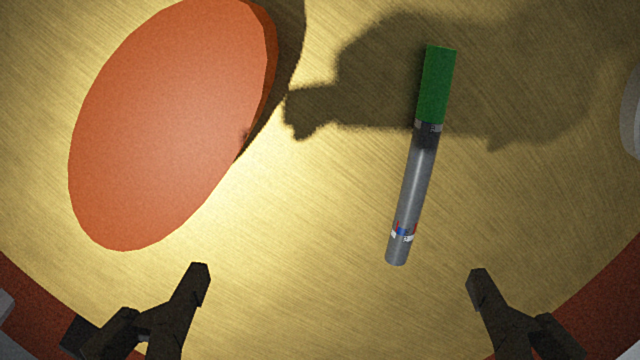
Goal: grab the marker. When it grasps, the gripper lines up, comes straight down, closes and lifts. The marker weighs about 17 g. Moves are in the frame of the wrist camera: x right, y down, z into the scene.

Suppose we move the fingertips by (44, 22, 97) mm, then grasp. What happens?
The fingers miss it, and close on air.

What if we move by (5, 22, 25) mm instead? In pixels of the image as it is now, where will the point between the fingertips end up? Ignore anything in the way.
(347, 306)

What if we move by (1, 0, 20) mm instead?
(342, 266)

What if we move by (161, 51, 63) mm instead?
(547, 301)

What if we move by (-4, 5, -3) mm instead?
(332, 293)
